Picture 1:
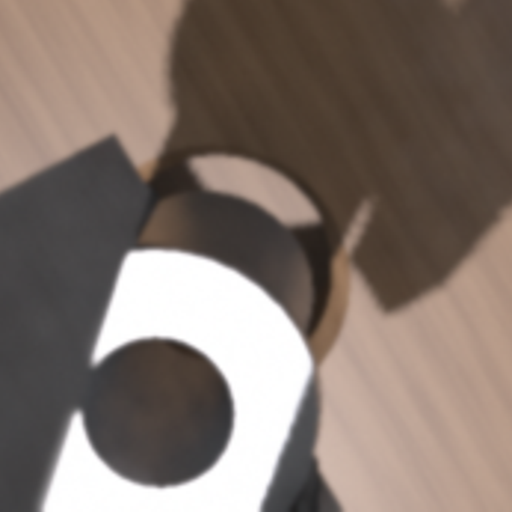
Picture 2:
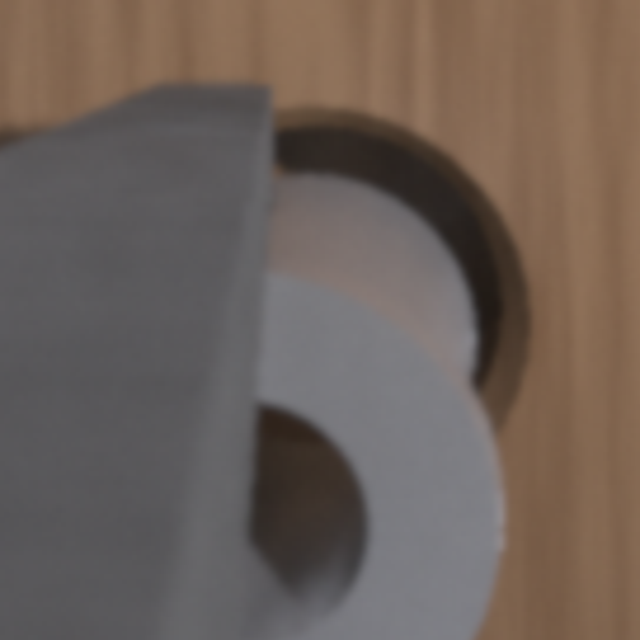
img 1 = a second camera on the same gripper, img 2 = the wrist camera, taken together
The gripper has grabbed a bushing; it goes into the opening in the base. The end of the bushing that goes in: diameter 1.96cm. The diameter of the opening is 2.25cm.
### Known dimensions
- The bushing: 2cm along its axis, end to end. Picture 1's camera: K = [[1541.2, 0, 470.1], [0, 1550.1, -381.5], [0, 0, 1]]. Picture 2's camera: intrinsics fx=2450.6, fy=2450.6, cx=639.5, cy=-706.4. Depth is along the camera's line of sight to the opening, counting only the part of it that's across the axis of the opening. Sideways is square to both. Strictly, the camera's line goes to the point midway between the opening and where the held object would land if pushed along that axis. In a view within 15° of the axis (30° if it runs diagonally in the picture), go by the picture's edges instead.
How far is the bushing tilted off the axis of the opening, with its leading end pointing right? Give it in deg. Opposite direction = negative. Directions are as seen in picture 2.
0
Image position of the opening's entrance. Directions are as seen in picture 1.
(215, 279)
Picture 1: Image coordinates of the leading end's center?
(209, 292)
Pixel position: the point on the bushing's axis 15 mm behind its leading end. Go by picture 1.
(172, 377)
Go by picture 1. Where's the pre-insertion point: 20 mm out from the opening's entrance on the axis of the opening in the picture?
(166, 393)
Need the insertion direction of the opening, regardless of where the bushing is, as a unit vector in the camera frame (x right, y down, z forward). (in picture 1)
[0.04, -0.05, 1.00]
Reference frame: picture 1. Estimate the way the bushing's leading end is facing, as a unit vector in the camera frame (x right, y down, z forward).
[0.04, -0.05, 1.00]
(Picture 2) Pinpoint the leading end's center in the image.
(310, 336)
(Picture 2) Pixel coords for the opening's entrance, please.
(315, 318)
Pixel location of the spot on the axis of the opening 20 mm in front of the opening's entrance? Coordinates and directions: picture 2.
(250, 497)
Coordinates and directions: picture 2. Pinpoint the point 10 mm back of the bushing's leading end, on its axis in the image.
(279, 421)
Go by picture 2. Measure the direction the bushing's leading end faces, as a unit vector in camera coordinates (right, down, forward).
[0.04, -0.05, 1.00]
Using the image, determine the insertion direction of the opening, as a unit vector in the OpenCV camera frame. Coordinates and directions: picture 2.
[0.04, -0.05, 1.00]
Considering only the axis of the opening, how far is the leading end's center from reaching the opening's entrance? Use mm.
2.4 mm
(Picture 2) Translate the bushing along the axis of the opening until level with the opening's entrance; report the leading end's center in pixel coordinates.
(317, 317)
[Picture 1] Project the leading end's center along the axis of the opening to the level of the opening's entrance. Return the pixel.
(214, 280)
